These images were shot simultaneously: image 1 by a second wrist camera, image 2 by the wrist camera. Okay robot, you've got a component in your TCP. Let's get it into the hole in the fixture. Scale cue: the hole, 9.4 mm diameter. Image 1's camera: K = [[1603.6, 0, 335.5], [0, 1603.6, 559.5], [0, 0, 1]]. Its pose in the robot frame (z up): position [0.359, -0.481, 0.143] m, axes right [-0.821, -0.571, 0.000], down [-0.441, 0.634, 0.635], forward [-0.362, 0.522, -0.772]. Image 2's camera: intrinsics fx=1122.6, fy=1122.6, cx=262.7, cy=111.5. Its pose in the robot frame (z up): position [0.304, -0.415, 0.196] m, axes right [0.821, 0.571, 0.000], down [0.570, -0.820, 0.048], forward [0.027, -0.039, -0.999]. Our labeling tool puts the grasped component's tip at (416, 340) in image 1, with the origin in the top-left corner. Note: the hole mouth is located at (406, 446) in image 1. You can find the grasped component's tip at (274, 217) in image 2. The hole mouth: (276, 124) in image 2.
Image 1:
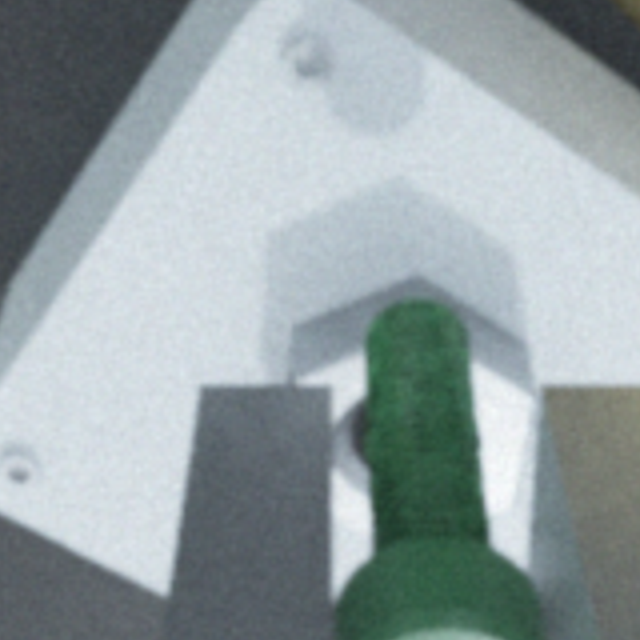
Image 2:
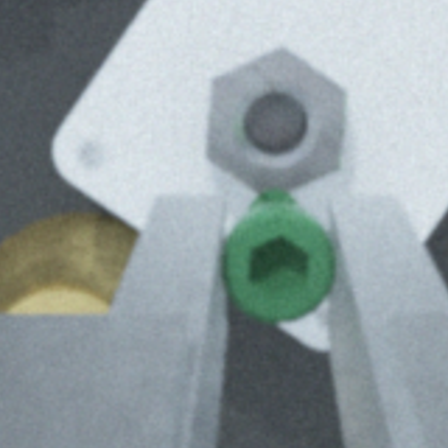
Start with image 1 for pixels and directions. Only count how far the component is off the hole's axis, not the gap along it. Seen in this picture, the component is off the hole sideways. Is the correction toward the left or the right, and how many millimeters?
Toward the left, 1.3 mm
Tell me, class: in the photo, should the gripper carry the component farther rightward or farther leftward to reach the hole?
It should carry it farther leftward.
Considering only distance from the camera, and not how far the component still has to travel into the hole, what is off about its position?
It is too close to the camera
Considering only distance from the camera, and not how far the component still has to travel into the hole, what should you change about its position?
Move it farther from the camera
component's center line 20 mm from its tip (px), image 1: (428, 503)
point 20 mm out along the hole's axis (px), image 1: (416, 607)
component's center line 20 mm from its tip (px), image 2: (276, 240)
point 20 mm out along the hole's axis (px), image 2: (277, 133)
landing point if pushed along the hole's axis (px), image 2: (274, 212)
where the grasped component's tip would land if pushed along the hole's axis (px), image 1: (414, 311)
